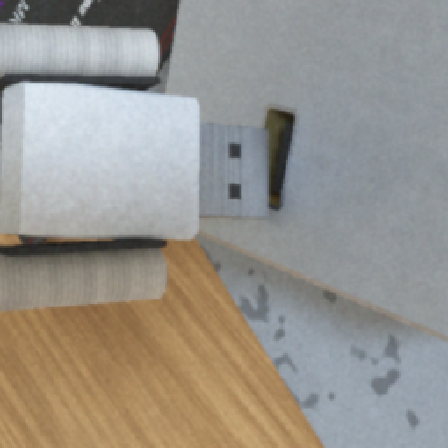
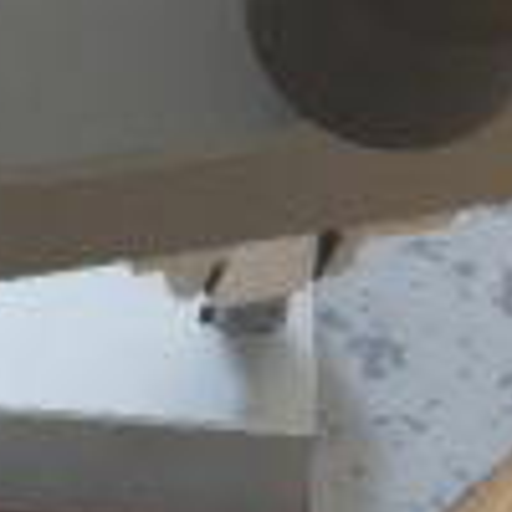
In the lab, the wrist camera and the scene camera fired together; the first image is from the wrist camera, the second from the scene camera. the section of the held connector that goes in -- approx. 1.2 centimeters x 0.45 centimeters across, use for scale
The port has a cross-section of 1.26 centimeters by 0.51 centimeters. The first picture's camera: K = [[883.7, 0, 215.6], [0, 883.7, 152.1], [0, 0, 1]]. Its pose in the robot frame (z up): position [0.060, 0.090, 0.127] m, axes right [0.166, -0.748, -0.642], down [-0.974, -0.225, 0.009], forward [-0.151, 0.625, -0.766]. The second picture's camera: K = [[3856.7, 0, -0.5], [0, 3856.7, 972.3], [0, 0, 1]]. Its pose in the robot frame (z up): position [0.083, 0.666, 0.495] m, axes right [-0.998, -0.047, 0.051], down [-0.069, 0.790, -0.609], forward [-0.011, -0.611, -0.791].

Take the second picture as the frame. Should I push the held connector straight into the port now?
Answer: No. Tilt the held connector's rear end 10.3 degrees further from the camera, pivoting on its leading end. Roll it 16.9 degrees clockwise, as seen from its rear end. Move the held connector 2.9 mm to the left and 1.0 mm further from the camera. Then push it straight in.
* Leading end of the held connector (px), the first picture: (259, 174)
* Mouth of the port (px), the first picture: (273, 156)
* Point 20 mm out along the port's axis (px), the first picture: (161, 154)
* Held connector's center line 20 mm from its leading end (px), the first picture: (129, 166)
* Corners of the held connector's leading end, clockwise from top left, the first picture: (249, 131), (269, 128), (269, 218), (248, 218)
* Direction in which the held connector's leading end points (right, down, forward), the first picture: [0.82, 0.06, 0.57]
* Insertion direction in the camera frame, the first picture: [0.71, 0.01, 0.70]
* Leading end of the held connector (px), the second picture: (250, 320)
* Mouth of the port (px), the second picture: (234, 316)
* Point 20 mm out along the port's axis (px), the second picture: (245, 238)
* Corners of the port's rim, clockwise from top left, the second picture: (198, 303), (269, 308), (269, 330), (198, 325)
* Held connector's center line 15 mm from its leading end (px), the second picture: (257, 274)
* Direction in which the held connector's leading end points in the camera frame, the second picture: [-0.02, 0.37, 0.93]
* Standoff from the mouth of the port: 0.8 mm
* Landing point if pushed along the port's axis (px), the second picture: (249, 323)
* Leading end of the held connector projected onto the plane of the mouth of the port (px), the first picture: (263, 174)
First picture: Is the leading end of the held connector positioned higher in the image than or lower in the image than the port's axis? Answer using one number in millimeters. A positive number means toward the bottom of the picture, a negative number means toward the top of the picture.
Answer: 2.4
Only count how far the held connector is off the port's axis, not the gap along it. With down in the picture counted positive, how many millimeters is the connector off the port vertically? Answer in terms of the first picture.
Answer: 2.4 mm
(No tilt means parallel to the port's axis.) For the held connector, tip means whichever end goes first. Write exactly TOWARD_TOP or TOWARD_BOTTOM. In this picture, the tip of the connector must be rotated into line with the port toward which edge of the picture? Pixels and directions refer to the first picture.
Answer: TOWARD_TOP
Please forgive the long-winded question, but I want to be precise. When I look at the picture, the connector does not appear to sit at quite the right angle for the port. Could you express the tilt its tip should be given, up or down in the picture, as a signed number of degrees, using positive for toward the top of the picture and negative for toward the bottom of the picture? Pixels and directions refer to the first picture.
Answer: +3.0°
